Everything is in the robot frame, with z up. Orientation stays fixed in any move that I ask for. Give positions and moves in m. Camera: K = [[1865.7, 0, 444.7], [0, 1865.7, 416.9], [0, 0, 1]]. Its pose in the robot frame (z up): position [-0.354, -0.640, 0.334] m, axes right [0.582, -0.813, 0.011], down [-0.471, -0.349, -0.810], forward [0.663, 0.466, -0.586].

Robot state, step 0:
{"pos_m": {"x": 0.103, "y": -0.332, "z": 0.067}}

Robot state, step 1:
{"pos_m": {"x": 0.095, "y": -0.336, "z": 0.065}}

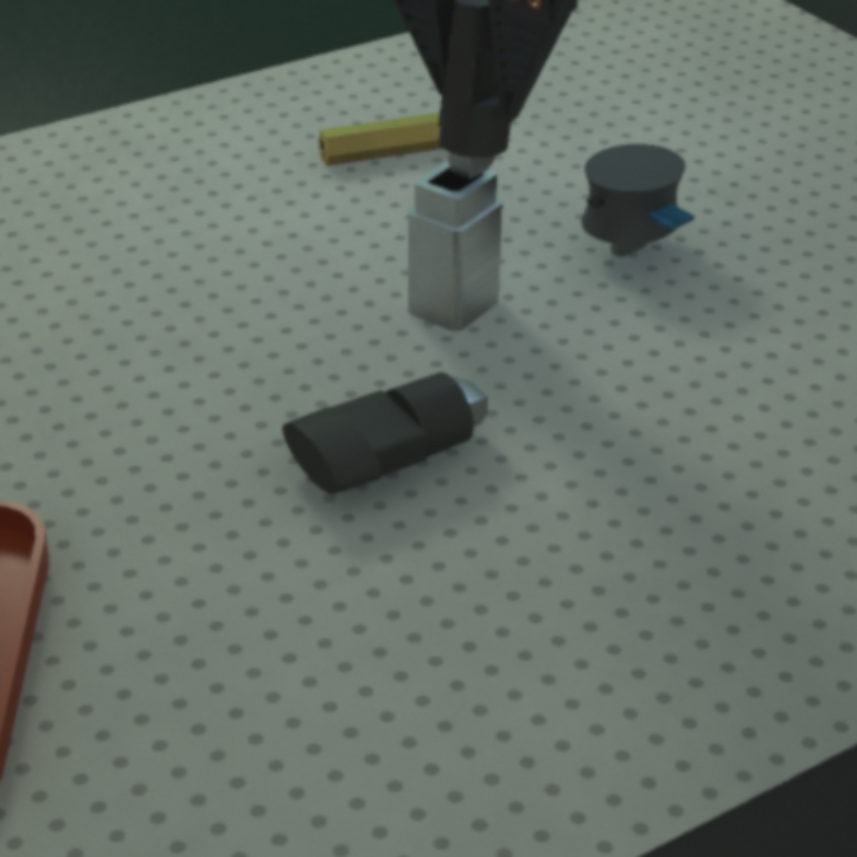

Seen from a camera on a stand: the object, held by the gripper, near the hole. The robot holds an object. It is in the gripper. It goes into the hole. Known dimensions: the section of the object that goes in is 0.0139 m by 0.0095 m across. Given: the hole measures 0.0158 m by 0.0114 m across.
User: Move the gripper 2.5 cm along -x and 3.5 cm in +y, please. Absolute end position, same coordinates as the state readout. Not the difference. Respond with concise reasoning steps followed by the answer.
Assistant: Now at {"x": 0.095, "y": -0.336, "z": 0.065}
Move by {"x": -0.025, "y": 0.035, "z": 0.000}
x: 0.095 - 0.025 = 0.070
y: -0.336 + 0.035 = -0.301
z: 0.065 + 0.000 = 0.065
Answer: {"x": 0.070, "y": -0.301, "z": 0.065}
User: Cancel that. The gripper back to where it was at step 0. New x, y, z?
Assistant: {"x": 0.103, "y": -0.332, "z": 0.067}
